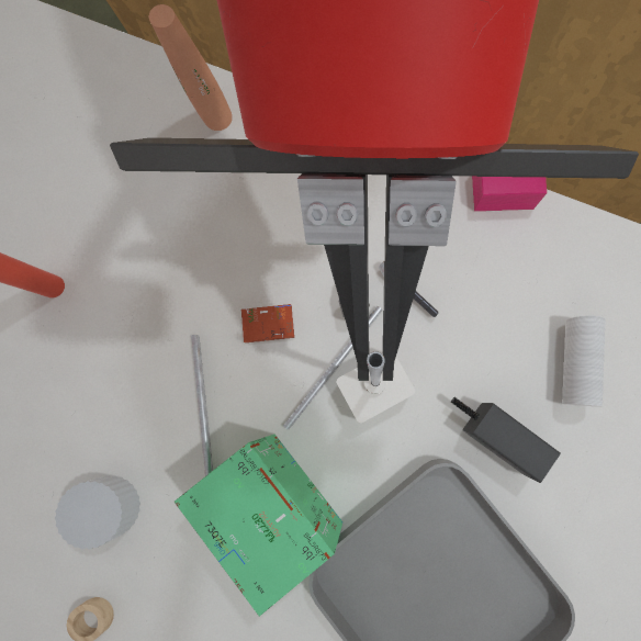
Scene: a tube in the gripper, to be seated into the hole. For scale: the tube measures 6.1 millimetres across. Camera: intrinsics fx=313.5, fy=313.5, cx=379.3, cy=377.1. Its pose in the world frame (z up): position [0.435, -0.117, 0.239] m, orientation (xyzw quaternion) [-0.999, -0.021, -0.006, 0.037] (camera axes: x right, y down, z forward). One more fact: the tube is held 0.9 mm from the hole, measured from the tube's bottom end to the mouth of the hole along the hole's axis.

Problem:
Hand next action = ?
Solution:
It's lined up and straight, so slide it straight in.

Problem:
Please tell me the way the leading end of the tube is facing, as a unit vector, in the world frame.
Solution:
[0.00, 0.00, -1.00]

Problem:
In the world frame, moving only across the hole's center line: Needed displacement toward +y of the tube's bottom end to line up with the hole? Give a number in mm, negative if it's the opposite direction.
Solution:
-0.1

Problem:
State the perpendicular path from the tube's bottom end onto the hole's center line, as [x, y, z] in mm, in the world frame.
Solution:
[0.0, -0.1, 0.0]

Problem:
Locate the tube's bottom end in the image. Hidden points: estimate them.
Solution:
(375, 381)

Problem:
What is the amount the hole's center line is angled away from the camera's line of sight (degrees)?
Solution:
3

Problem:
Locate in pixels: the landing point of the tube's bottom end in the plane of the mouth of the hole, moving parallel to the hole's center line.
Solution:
(375, 381)

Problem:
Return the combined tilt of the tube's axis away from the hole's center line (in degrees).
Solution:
0
